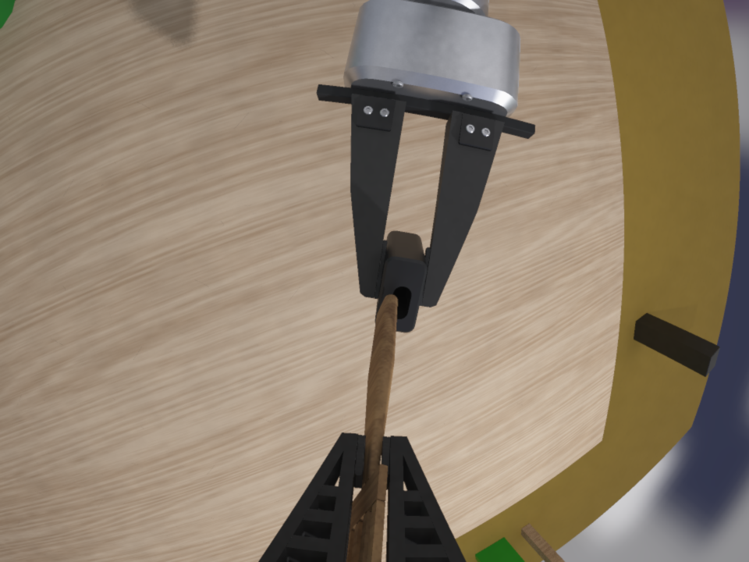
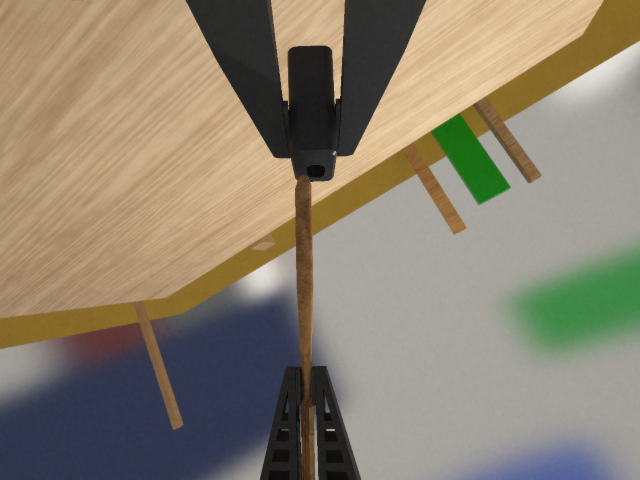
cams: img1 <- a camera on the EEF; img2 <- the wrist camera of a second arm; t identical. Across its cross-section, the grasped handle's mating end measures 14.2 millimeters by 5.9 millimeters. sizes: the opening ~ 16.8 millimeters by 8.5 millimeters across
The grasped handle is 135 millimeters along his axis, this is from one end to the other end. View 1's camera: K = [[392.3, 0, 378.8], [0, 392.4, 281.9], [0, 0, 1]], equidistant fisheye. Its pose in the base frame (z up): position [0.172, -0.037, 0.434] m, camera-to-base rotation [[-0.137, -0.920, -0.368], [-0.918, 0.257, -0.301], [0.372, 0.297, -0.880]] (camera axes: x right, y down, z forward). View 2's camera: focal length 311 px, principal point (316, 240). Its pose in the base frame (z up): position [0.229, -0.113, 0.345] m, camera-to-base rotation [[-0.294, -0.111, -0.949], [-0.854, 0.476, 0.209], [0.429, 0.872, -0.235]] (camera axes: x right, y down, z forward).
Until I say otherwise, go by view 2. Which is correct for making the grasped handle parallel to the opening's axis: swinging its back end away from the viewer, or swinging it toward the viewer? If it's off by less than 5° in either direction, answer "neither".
neither
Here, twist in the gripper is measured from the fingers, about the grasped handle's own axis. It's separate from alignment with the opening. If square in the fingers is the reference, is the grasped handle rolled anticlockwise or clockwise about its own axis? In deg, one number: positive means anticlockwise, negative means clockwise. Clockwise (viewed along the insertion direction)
-20
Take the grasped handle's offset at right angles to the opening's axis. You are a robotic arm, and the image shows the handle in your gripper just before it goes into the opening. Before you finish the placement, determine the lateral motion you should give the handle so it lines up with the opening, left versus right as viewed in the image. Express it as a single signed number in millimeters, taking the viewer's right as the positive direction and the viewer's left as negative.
+6.0 mm
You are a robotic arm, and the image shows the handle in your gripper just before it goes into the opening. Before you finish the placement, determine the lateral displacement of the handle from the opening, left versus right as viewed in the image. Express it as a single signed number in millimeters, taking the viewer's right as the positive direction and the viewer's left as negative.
-6.0 mm
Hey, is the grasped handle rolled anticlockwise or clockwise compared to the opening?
clockwise
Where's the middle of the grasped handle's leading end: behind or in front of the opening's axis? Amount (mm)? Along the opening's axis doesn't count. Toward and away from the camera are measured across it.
0.2 mm behind
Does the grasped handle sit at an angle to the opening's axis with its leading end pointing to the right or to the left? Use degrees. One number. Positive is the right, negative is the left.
1
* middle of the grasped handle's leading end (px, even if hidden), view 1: (387, 304)
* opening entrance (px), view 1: (400, 303)
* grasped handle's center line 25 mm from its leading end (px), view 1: (384, 333)
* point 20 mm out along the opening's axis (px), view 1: (400, 323)
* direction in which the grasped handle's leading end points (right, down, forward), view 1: [0.06, -0.41, 0.91]
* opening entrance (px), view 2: (315, 171)
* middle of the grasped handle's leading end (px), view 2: (302, 178)
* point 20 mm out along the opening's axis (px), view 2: (317, 214)
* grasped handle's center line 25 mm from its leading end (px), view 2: (303, 232)
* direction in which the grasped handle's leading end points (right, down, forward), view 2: [-0.02, -1.00, 0.09]
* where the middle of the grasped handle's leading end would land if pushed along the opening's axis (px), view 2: (302, 172)
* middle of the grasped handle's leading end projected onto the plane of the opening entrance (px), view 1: (387, 301)
